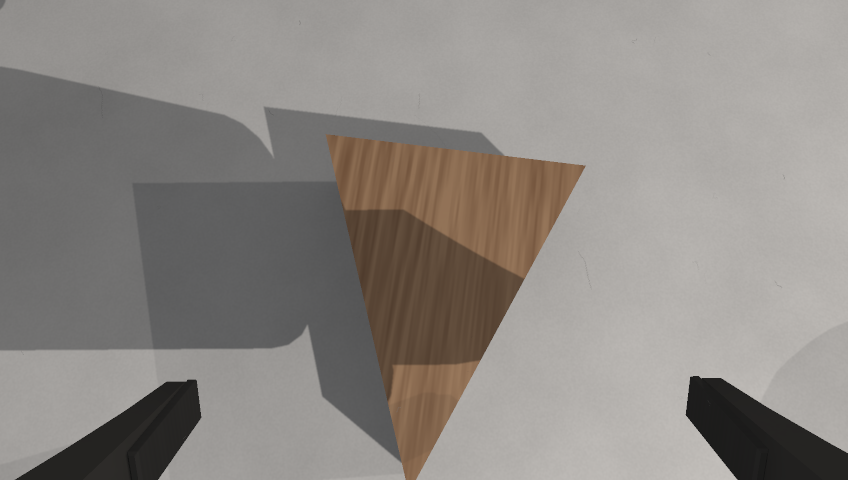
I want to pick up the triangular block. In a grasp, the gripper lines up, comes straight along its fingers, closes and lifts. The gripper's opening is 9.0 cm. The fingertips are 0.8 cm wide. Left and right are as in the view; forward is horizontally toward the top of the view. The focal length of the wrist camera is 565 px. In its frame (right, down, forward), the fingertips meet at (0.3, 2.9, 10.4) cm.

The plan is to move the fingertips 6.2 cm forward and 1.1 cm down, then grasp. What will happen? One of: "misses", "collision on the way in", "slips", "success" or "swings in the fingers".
misses
